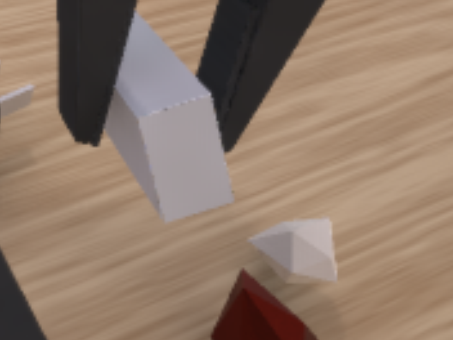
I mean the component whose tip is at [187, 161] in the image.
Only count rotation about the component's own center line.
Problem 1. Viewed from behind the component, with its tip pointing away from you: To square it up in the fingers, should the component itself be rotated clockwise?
no
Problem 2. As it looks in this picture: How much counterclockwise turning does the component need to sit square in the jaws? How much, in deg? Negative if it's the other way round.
-26.3
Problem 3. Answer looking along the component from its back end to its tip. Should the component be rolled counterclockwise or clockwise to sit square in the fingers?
counterclockwise
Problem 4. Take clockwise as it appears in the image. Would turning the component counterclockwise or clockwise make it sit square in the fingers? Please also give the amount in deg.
clockwise, 26.3°
